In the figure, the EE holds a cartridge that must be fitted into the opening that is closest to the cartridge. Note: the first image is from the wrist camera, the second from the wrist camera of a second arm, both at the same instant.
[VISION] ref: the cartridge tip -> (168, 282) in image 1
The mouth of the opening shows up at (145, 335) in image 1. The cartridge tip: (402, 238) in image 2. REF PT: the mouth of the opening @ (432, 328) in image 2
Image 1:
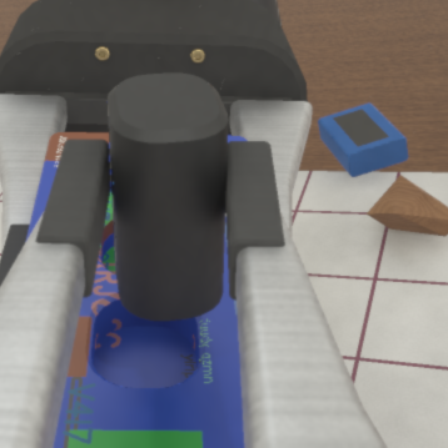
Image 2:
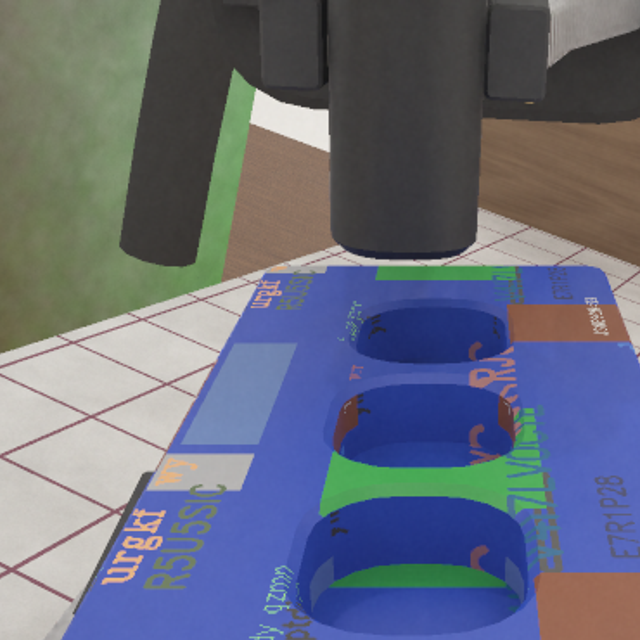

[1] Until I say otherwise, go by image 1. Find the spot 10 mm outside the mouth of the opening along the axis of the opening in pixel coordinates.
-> (146, 296)

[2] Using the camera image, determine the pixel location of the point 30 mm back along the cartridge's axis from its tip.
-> (166, 148)

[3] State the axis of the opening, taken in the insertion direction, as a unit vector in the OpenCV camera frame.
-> [-0.04, 0.88, 0.46]

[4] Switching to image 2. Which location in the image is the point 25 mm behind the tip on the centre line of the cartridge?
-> (405, 46)

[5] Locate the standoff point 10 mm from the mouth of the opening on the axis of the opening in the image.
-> (431, 260)

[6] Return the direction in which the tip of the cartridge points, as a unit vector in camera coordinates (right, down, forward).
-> [-0.04, 0.89, 0.44]

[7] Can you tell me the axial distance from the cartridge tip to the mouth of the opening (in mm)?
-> 13 mm

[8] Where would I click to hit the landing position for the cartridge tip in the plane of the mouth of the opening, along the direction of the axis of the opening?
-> (404, 329)

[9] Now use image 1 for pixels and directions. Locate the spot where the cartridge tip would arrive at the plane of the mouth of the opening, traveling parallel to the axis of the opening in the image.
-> (165, 334)

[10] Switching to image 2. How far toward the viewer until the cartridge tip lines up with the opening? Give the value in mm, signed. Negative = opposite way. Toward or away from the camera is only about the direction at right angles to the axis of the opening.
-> 0

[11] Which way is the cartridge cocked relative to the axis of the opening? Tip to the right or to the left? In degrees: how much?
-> left, 2°

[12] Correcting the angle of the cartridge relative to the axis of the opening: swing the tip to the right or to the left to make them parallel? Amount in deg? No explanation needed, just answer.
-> right, 2°

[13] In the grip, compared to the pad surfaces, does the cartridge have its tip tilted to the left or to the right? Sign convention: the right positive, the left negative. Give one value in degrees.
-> 0

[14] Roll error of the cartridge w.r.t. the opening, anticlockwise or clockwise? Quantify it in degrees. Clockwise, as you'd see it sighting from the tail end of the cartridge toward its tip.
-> anticlockwise, 7°

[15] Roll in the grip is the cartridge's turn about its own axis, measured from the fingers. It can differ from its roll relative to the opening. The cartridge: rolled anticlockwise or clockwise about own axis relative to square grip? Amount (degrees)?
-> anticlockwise, 10°
